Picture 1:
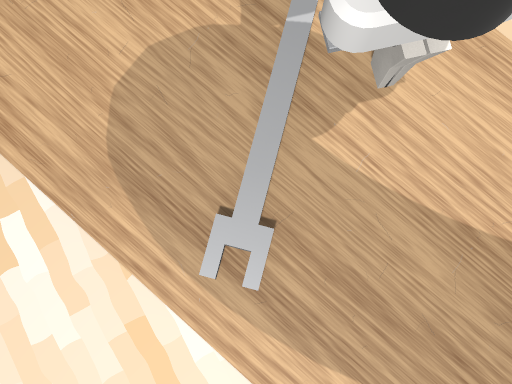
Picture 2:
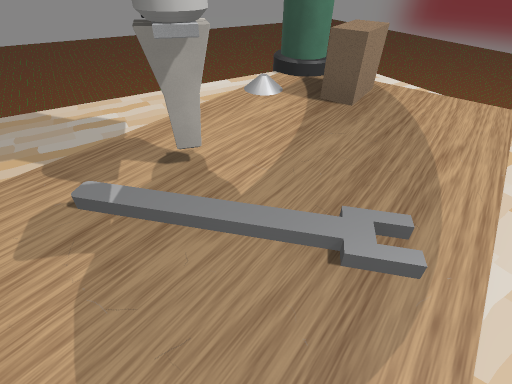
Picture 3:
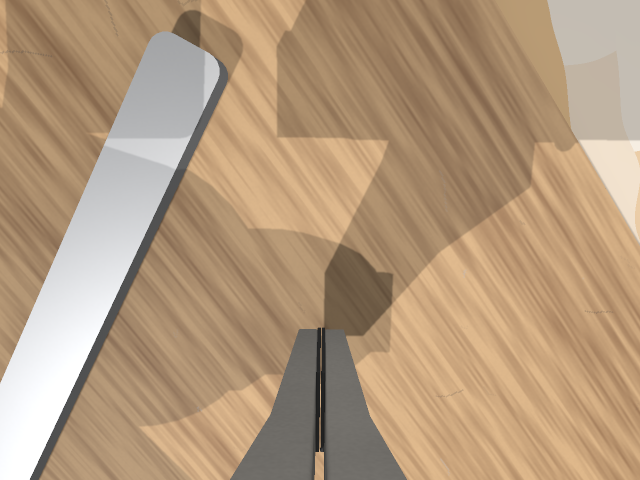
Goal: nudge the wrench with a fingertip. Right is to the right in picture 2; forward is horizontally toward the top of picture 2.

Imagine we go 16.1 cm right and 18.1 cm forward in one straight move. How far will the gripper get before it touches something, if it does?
About 17.5 cm
